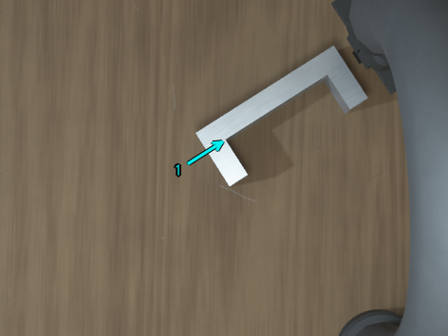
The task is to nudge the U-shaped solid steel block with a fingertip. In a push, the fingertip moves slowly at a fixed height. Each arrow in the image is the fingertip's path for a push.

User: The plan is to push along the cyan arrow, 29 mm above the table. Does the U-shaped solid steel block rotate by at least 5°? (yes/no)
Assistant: no
